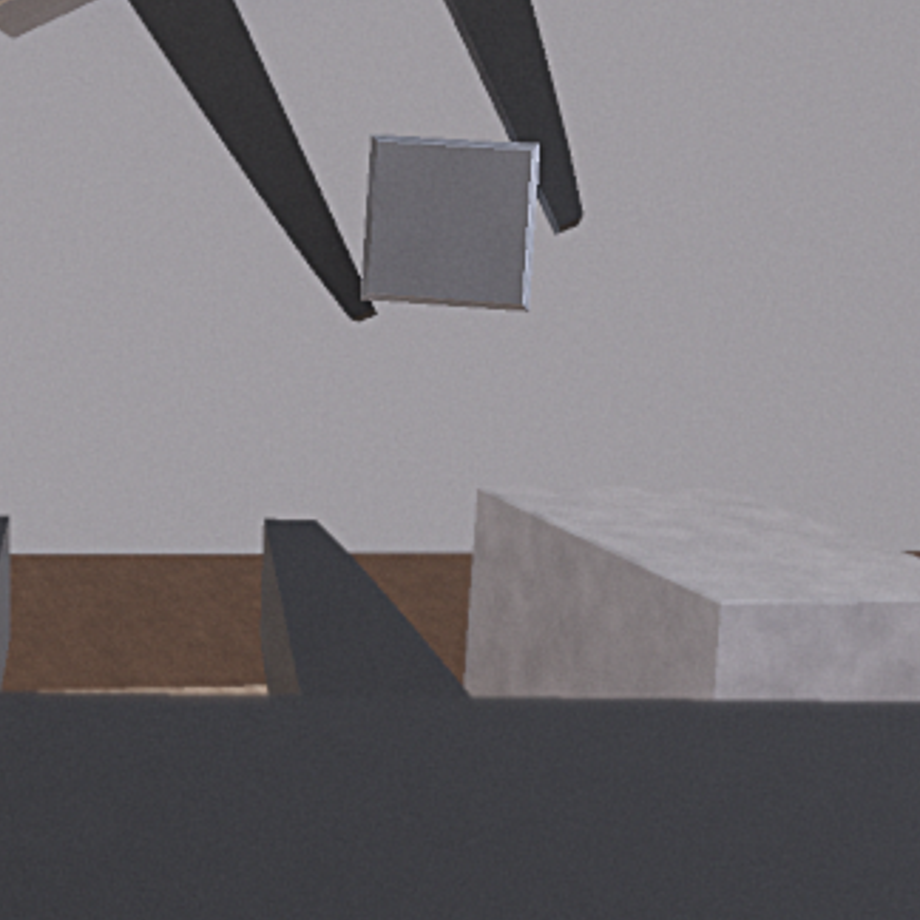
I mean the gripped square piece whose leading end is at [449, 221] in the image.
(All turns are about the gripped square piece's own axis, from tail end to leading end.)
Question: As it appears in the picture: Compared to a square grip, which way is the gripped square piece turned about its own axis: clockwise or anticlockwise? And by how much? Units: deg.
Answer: Clockwise, 28°

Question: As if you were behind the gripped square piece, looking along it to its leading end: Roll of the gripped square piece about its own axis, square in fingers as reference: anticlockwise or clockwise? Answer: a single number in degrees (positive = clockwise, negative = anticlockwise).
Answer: -28

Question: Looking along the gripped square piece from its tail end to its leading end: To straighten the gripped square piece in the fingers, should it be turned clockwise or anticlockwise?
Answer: Clockwise

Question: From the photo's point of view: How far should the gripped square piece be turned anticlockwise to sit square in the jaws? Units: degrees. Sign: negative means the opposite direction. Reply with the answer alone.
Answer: +28
